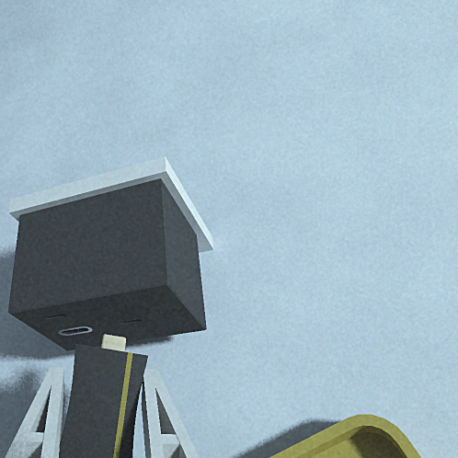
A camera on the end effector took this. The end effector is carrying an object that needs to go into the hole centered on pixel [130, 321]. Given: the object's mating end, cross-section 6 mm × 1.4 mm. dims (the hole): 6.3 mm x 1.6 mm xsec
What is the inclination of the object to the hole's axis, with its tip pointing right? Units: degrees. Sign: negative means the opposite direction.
9
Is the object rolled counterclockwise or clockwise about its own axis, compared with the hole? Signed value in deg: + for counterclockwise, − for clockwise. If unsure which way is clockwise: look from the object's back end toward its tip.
-25
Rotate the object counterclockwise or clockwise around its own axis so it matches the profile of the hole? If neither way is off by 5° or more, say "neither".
Counterclockwise
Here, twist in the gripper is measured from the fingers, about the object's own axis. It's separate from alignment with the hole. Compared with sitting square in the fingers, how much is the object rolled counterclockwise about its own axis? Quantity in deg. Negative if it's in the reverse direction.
0
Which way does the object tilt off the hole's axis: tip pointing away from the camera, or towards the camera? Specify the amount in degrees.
0°
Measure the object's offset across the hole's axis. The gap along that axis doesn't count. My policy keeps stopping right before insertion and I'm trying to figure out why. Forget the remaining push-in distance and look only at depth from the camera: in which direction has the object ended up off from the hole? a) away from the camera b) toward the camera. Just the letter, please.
b
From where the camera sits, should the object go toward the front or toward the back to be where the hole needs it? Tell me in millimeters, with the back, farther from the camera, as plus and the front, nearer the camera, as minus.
+9 mm
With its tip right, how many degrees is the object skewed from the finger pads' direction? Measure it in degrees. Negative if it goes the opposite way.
9
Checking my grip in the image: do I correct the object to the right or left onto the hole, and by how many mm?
Right, 4 mm
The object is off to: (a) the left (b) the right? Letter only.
a
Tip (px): [114, 336]
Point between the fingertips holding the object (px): [103, 386]
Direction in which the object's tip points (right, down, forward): [0.16, -0.80, 0.57]
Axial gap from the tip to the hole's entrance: 8 mm
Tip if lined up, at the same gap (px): [131, 349]
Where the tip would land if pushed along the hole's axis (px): [114, 308]
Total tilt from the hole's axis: 9°
